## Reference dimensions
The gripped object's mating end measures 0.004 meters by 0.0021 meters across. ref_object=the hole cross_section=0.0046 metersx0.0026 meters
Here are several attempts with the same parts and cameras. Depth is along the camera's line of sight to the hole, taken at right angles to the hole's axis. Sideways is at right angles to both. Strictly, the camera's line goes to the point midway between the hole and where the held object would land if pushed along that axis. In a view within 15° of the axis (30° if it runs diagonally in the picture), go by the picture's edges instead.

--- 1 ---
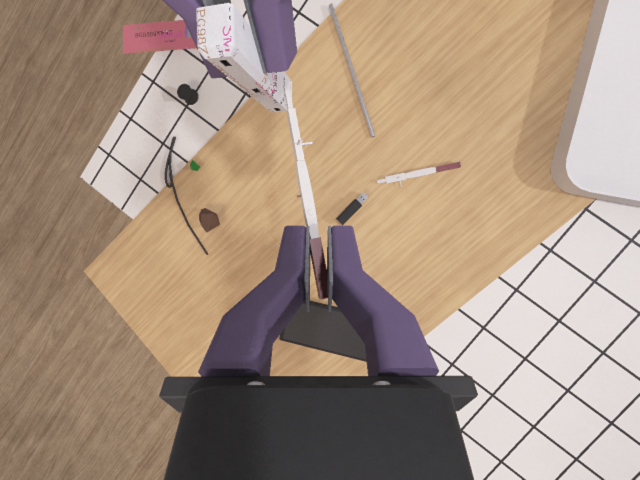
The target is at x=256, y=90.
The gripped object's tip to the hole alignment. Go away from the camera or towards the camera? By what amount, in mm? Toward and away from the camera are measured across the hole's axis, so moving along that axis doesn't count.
Away, 6.4 mm

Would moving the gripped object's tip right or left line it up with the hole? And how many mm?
Left, 13.6 mm

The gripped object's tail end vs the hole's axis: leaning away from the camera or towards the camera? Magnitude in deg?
Towards, 7°

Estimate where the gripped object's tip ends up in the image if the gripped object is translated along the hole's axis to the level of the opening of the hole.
x=286, y=87

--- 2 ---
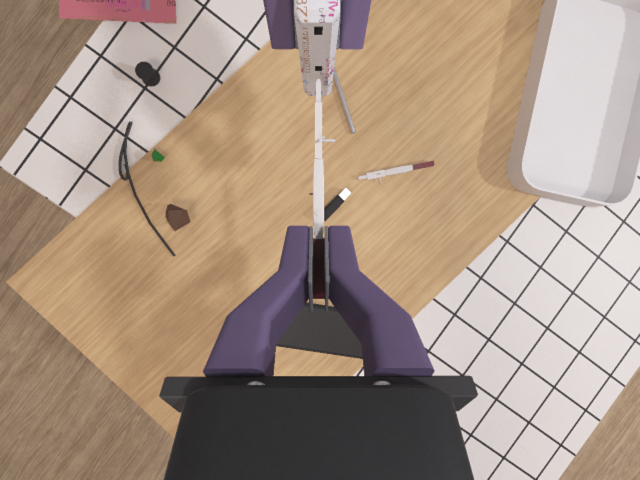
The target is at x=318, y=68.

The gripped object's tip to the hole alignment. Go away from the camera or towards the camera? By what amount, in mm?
0.0 mm

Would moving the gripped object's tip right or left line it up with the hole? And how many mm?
0.0 mm

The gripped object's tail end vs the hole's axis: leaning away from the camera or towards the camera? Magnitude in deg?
0°

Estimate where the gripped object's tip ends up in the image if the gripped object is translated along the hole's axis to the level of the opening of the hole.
x=318, y=68

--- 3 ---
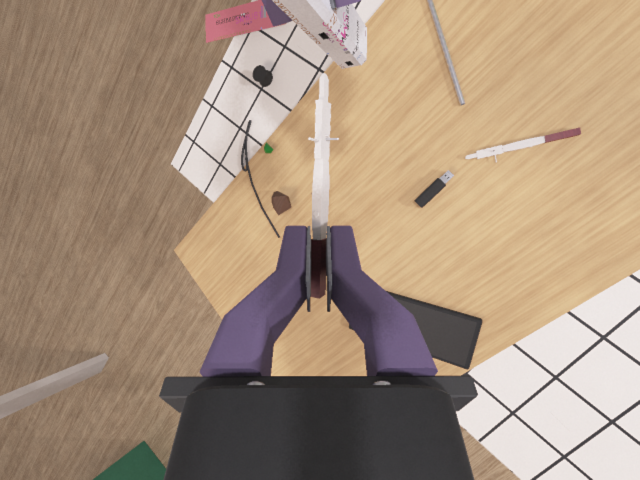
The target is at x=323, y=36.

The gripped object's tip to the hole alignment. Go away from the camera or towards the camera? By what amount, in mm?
Towards, 2.8 mm

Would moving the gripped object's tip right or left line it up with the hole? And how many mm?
Left, 0.1 mm

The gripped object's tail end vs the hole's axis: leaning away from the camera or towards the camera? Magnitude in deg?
Away, 3°

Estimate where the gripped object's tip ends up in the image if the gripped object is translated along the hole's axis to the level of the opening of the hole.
x=324, y=39

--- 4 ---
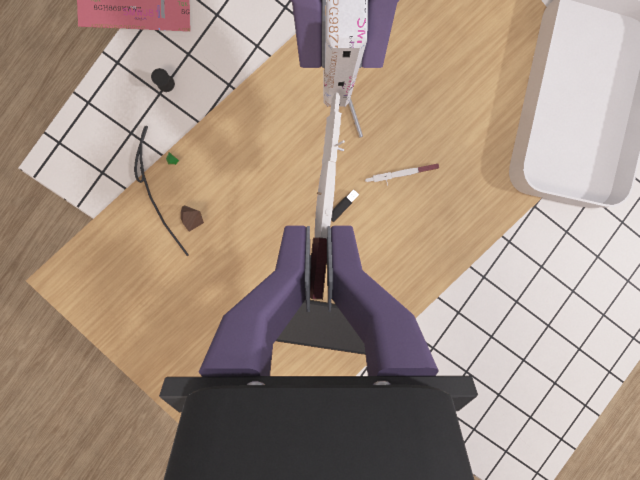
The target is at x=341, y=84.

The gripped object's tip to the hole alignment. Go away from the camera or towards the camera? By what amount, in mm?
Away, 0.4 mm

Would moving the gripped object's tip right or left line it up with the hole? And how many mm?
Right, 2.2 mm

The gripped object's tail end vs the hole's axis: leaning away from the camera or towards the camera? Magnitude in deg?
Towards, 10°

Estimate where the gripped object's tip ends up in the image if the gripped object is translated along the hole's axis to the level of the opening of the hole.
x=336, y=83

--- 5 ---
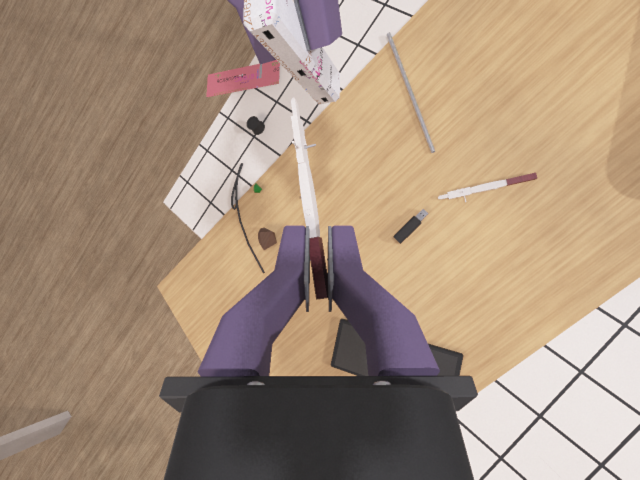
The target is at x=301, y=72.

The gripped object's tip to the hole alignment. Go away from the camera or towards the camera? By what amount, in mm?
Towards, 2.0 mm

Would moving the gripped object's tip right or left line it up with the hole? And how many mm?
Right, 3.4 mm

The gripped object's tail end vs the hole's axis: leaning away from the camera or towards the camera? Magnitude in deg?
Towards, 6°

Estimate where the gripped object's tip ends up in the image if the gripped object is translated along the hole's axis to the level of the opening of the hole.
x=294, y=74

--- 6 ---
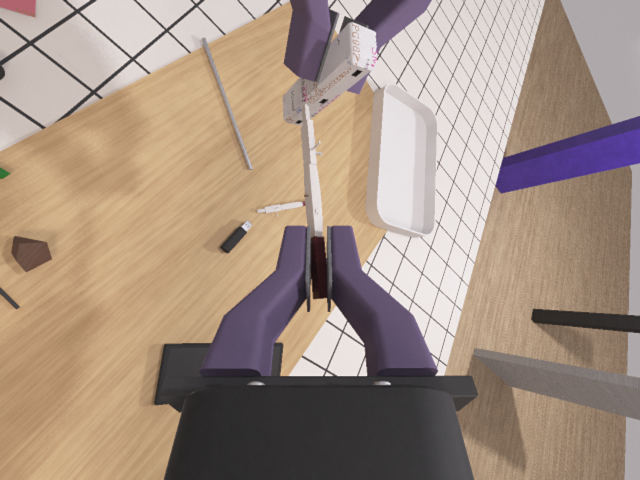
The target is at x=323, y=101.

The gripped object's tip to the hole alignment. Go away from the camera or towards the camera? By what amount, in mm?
Away, 5.6 mm

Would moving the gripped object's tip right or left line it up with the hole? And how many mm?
Right, 9.4 mm

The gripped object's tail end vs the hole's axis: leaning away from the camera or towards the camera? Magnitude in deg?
Towards, 10°

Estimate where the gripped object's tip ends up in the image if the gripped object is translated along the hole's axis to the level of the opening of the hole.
x=304, y=96

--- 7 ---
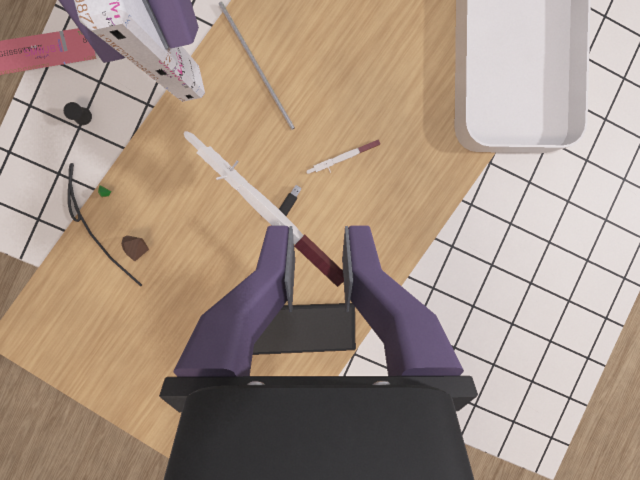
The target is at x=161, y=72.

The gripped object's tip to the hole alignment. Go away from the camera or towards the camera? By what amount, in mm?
Towards, 1.9 mm

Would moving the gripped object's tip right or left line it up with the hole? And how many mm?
Left, 3.8 mm

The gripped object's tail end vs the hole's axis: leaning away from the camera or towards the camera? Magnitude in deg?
Towards, 14°

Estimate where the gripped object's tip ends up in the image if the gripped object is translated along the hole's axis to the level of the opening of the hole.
x=171, y=74

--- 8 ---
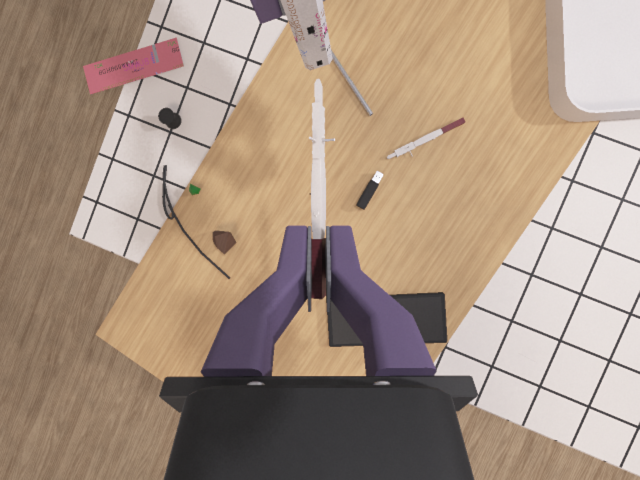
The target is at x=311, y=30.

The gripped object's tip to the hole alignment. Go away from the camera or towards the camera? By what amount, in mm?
Towards, 3.5 mm

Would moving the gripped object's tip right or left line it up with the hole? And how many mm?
Right, 1.9 mm

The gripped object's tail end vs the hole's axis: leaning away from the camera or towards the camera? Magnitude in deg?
Away, 1°

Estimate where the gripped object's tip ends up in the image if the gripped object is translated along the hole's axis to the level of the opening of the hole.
x=307, y=36
